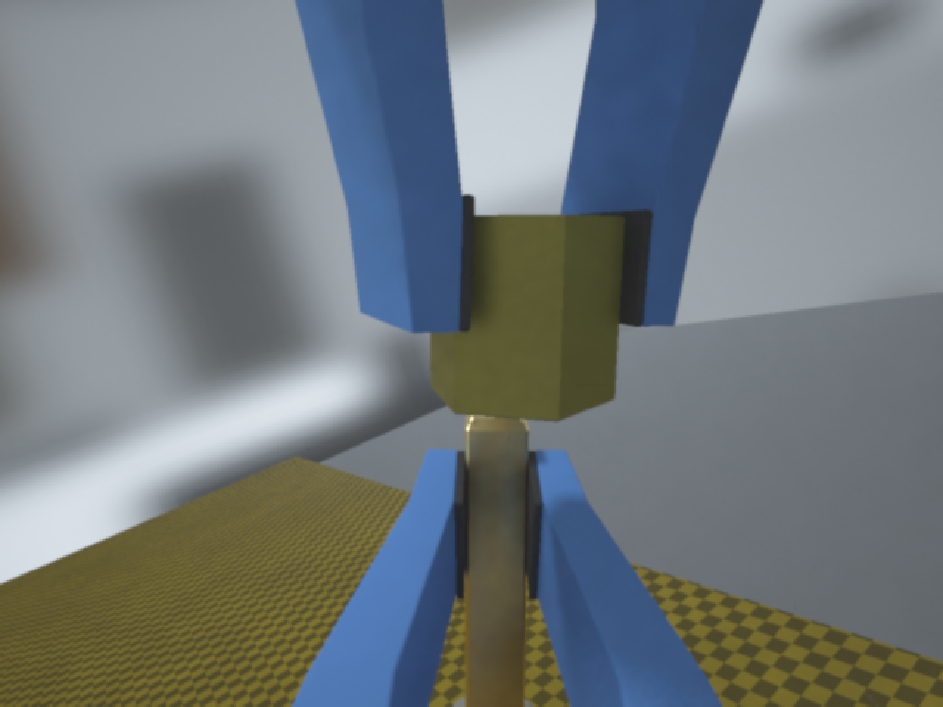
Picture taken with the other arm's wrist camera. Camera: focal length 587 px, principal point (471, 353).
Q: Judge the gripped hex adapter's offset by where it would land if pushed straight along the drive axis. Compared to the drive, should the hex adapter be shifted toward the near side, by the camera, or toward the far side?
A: Toward the far side, 28 mm.

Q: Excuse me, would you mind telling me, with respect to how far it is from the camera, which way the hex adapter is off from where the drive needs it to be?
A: Too near the camera

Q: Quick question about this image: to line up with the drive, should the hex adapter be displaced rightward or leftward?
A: It should be displaced leftward.

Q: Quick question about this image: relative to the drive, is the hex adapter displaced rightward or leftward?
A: It's displaced rightward.

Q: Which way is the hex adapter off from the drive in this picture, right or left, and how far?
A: Right, 4 mm

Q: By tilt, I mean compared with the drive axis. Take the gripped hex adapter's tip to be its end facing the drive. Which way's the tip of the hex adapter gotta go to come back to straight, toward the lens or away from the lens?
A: Toward

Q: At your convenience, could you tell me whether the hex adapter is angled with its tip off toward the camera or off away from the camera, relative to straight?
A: Away

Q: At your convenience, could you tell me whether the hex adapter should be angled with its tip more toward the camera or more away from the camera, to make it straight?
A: Toward
